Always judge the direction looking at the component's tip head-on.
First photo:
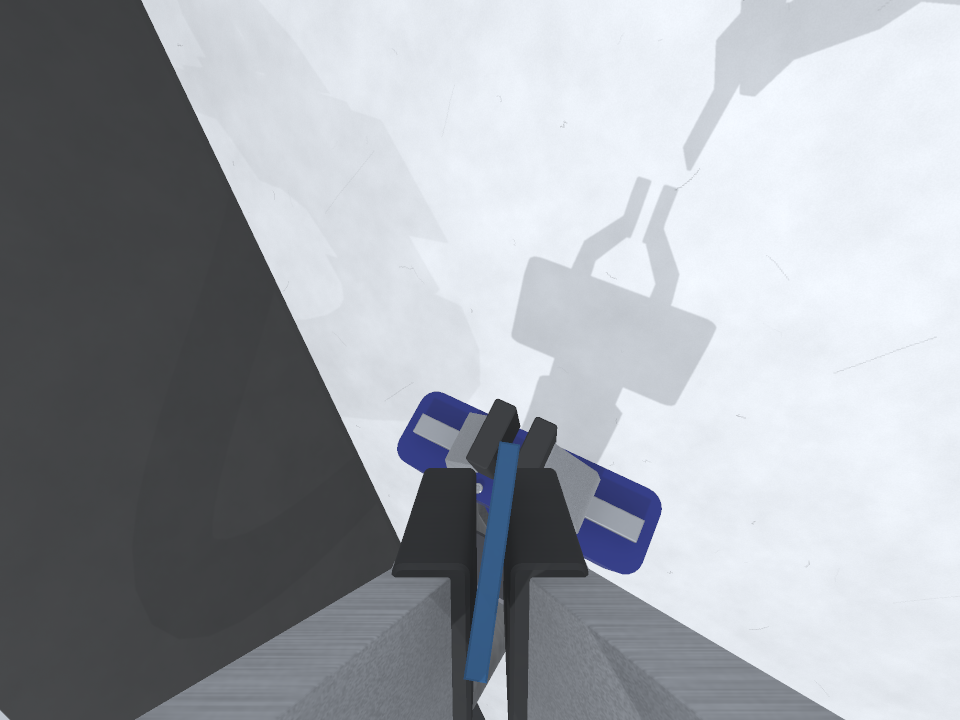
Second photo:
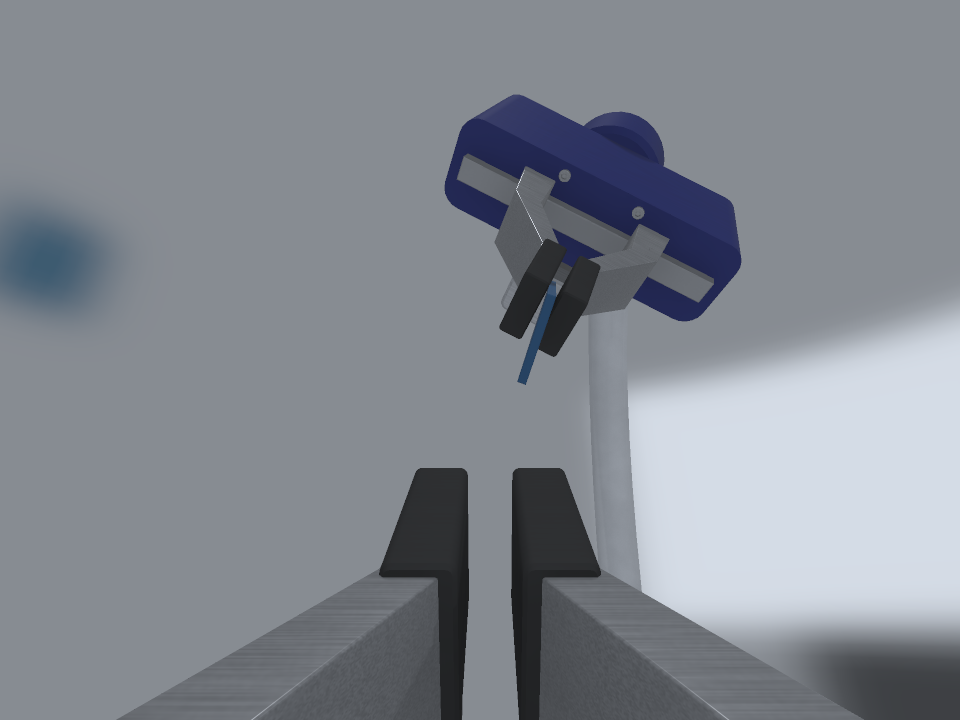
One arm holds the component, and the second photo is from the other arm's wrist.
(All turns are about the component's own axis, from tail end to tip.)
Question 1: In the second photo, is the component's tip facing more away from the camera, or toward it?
Toward

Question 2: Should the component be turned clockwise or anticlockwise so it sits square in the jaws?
Clockwise

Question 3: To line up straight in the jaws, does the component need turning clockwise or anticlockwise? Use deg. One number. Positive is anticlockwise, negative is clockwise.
-9
